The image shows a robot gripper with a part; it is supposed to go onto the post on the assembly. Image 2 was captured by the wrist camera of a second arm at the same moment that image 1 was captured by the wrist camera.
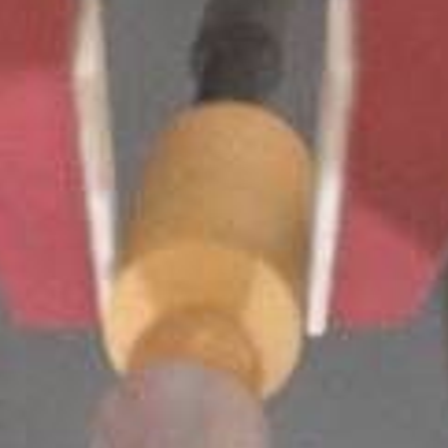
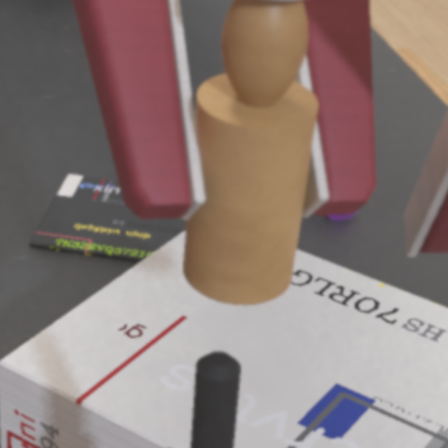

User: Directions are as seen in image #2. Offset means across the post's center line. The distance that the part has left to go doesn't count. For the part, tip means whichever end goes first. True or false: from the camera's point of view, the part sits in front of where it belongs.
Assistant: False
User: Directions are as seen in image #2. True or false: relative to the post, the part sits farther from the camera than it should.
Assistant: True
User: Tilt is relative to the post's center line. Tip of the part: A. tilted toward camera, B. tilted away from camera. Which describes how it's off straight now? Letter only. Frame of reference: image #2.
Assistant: B
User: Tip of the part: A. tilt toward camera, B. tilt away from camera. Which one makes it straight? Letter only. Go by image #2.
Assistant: A
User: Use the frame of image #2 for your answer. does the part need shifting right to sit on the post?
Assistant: no
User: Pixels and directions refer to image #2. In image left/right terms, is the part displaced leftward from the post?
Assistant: No
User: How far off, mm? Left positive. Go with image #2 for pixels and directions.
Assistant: -1.2 mm
